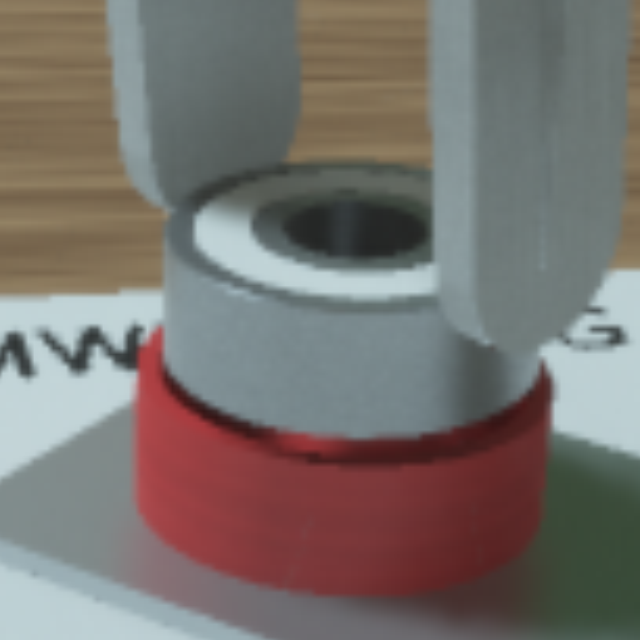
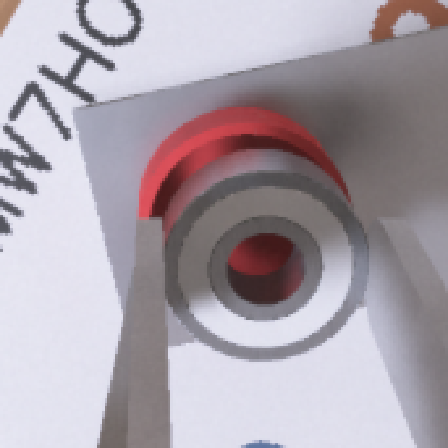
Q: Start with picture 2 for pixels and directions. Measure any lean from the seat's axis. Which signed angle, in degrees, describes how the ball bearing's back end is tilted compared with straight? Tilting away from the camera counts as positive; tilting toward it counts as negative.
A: +2°
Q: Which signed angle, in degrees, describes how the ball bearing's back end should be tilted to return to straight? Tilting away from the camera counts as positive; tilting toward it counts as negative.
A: -2°
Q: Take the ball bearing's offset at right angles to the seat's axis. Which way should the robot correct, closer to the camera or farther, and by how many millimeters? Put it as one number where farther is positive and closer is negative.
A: -2.0 mm
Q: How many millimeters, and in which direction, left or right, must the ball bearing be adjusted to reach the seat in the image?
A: 1.3 mm, left
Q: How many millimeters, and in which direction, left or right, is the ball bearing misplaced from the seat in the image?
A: 1.3 mm, right
